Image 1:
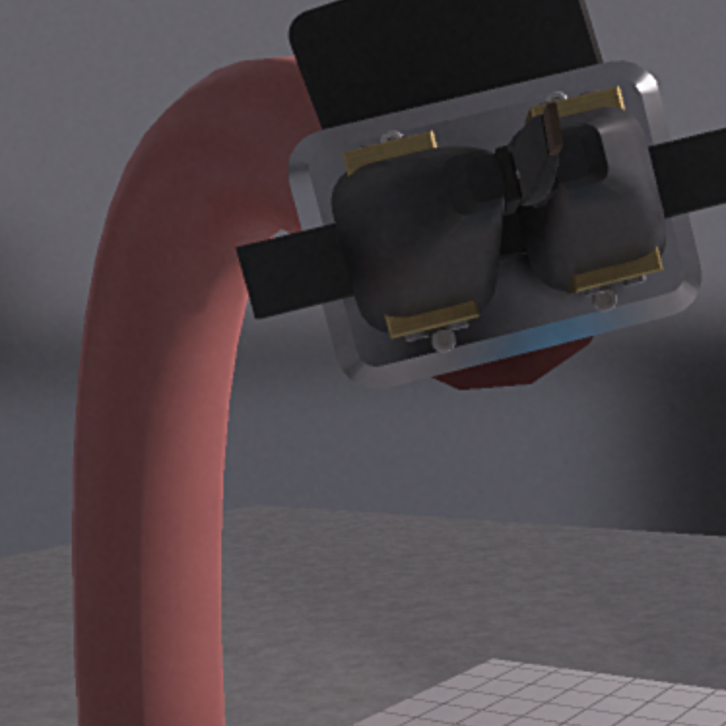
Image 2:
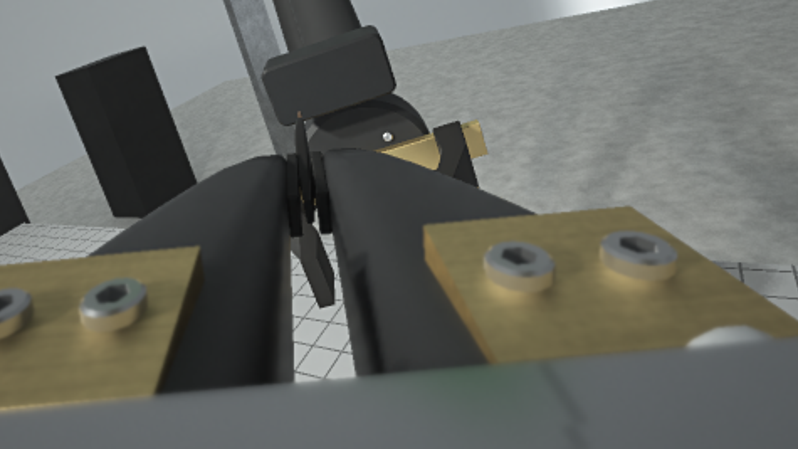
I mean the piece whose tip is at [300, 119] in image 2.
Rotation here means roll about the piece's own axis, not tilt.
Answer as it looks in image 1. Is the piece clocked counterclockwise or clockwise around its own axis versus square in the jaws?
Clockwise
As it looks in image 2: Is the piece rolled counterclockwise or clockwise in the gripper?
Counterclockwise
